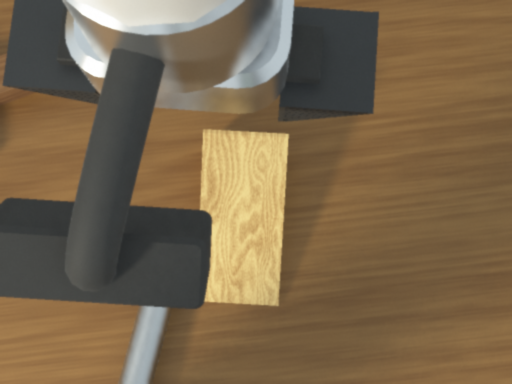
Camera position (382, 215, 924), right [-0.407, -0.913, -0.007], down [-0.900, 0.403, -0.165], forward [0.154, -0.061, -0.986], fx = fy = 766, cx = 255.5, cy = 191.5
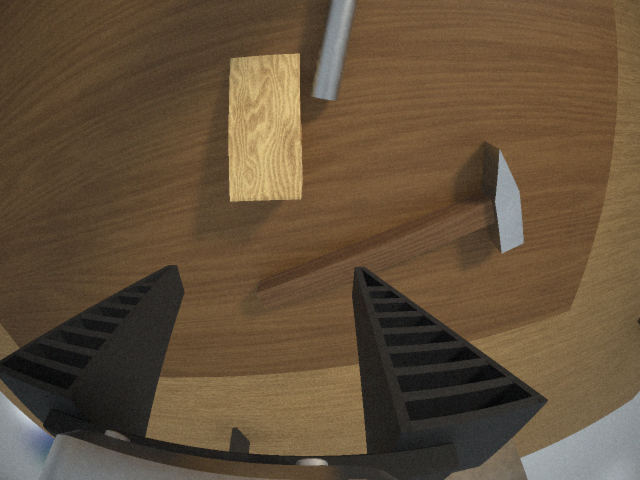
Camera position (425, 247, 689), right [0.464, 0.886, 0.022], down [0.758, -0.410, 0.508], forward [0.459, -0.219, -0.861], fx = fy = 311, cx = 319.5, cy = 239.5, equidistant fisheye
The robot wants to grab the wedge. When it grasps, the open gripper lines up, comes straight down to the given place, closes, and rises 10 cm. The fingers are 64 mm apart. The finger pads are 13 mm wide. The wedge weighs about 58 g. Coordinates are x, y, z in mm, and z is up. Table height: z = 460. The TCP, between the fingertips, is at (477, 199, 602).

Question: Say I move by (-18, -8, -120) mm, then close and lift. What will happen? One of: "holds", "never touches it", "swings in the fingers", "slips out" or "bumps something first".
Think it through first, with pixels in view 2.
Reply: Open fingertips: (219, 158) and (310, 156)
Their height above the table: 23 mm
Way in: clear.
The fingers overlap it by 9 mm from their tips.
Width at the pads: 48 mm
Once gripped, the pads press on it head-on.
Weight: about 58 g
Center of mass: (266, 142), 9 mm horizontally from the middle of where it's gripped
The pads can hold that.
Answer: holds

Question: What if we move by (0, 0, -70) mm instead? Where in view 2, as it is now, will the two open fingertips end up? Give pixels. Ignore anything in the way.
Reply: (224, 202) and (338, 202)

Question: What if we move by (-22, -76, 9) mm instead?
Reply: (50, 310) and (155, 325)

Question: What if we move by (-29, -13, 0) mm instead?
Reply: (111, 234) and (278, 234)

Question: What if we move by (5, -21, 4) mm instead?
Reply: (151, 310) and (307, 318)
